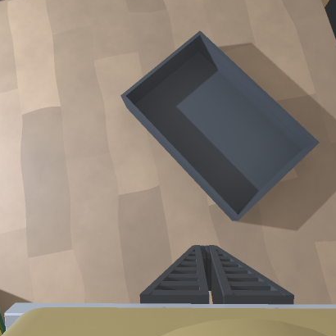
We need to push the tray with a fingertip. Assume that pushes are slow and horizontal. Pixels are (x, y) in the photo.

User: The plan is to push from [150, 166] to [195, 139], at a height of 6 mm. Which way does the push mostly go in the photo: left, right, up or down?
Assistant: right

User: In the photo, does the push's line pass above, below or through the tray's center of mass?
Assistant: Through it

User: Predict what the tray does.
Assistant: It slides along with almost no turn.
